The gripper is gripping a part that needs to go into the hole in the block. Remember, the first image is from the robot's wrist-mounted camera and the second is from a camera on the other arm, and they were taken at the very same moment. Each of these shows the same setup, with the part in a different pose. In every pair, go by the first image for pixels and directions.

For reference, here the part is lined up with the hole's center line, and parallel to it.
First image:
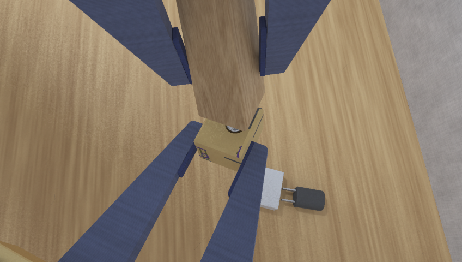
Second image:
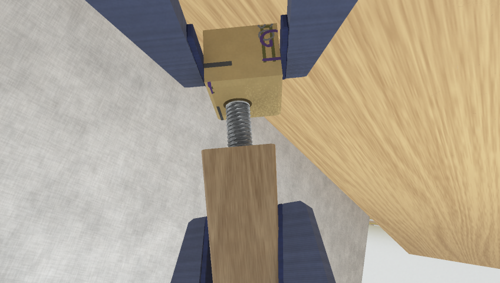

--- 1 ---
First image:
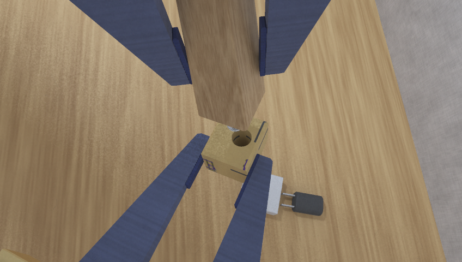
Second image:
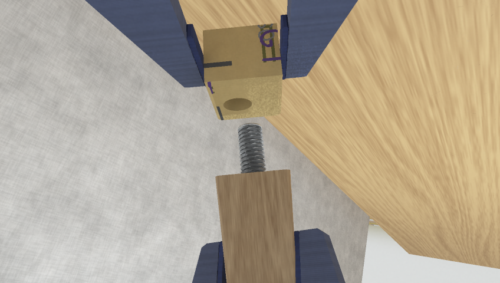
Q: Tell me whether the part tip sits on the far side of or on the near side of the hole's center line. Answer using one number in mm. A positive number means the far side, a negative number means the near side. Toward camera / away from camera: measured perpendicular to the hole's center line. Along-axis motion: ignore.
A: 3.1
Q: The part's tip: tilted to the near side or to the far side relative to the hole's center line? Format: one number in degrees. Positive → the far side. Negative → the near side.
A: 0
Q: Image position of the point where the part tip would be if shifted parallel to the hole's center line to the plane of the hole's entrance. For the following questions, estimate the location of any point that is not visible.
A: (236, 132)
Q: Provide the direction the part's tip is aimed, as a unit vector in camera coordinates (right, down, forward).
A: [0.09, 0.48, 0.87]

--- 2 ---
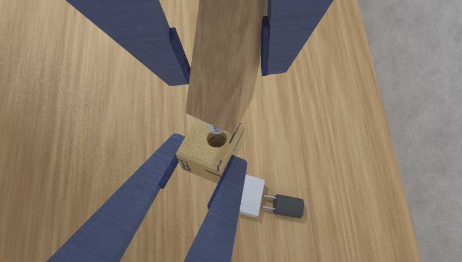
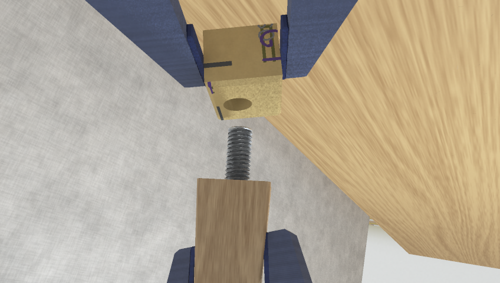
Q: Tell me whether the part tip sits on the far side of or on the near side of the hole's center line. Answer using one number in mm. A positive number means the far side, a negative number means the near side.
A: 1.6
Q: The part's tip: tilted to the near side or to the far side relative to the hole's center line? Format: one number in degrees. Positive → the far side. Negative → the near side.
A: 0
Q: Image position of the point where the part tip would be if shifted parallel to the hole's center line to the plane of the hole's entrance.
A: (217, 135)
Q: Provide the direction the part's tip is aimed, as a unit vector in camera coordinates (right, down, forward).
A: [-0.12, 0.51, 0.85]

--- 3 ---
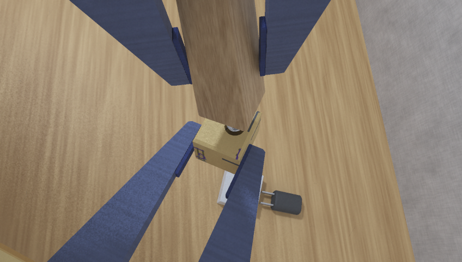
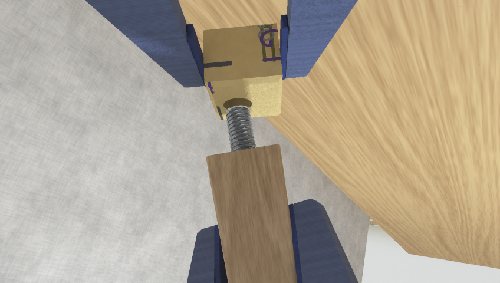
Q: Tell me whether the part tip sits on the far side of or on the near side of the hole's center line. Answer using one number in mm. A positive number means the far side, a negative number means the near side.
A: 0.1
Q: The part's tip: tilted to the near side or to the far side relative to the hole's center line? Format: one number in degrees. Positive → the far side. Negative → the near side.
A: 1
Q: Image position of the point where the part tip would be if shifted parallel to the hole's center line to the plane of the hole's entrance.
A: (235, 126)
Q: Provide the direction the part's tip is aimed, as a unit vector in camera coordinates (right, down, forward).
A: [0.09, 0.48, 0.87]

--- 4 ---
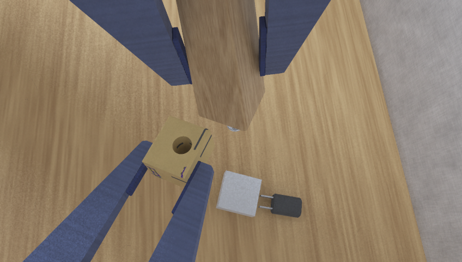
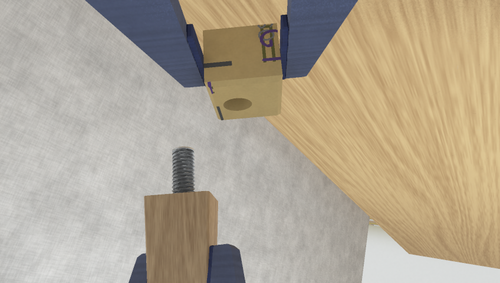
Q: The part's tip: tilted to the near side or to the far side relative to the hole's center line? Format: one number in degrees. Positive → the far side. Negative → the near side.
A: 0
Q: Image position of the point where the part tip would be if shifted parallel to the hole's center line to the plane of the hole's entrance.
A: (236, 133)
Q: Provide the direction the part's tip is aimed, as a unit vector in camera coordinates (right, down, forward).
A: [0.09, 0.48, 0.87]
